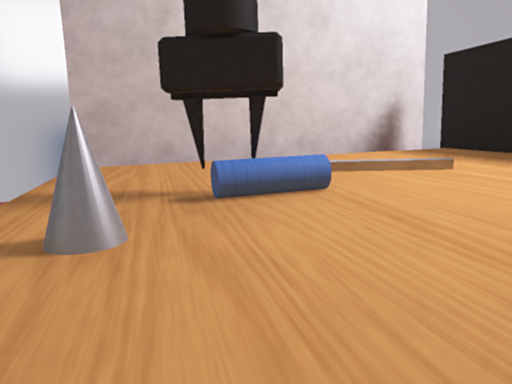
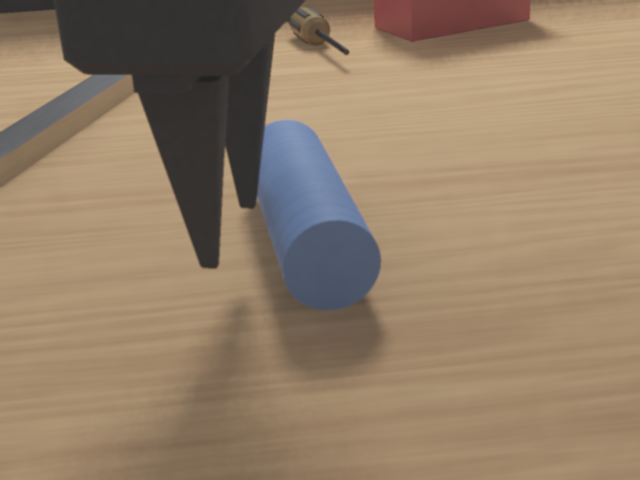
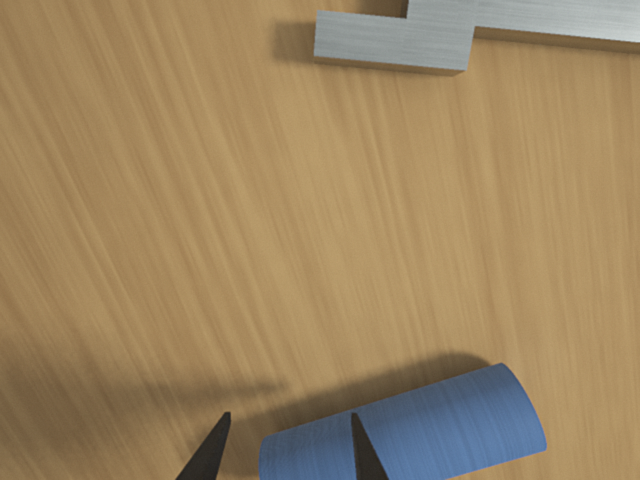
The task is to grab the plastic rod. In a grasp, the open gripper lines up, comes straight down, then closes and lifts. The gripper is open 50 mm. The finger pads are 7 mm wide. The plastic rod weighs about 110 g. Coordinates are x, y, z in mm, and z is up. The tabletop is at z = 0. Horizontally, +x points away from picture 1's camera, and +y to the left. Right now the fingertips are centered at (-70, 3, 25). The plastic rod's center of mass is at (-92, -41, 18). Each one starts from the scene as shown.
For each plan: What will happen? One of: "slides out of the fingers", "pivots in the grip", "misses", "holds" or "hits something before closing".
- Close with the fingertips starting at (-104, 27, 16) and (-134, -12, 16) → slides out of the fingers
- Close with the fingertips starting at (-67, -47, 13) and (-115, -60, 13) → holds
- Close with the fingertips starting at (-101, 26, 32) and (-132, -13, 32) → slides out of the fingers
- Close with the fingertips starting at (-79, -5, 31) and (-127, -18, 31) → slides out of the fingers
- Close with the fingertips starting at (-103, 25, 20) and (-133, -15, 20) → slides out of the fingers
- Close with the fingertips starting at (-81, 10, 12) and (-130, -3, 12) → holds
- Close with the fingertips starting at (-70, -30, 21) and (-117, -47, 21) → holds
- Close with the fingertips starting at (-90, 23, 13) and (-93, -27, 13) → hits something before closing
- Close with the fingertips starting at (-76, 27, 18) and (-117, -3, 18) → hits something before closing
